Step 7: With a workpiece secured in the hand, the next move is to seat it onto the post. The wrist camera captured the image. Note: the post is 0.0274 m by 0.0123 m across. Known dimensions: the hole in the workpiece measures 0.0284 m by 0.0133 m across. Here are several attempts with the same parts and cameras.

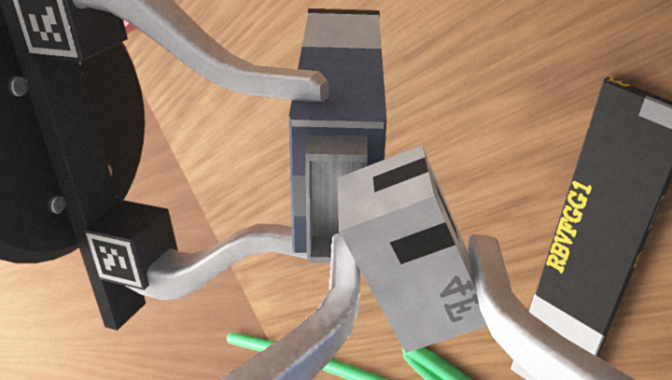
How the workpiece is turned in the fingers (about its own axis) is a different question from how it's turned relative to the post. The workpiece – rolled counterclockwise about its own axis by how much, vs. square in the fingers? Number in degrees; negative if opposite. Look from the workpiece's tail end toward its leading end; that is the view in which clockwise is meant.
25
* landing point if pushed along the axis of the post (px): (408, 221)
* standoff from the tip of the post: 1 mm

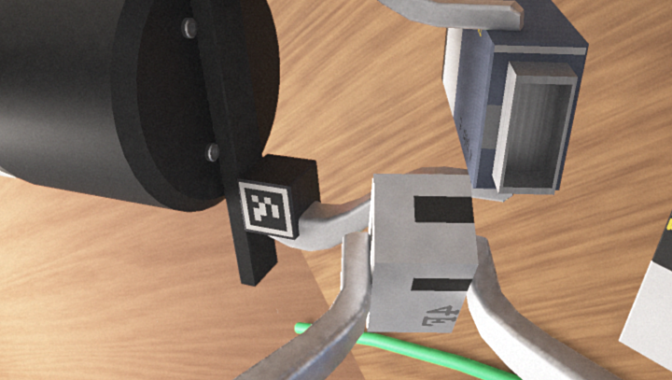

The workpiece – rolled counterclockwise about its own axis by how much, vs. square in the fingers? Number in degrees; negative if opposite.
0
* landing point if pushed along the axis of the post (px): (410, 194)
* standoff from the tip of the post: 10 mm

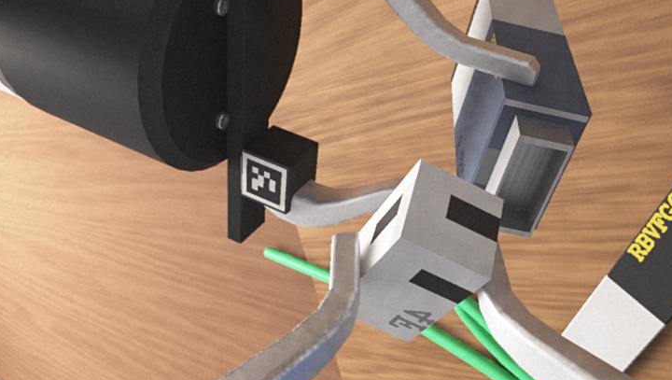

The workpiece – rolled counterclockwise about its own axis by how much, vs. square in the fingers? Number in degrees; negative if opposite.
-21
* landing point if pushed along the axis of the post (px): (424, 173)
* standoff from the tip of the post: 16 mm

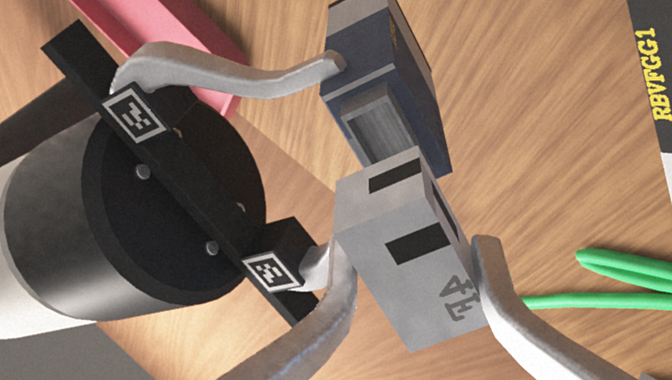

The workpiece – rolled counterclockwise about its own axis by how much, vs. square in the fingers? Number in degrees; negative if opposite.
29
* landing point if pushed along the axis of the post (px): (403, 158)
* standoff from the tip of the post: 28 mm
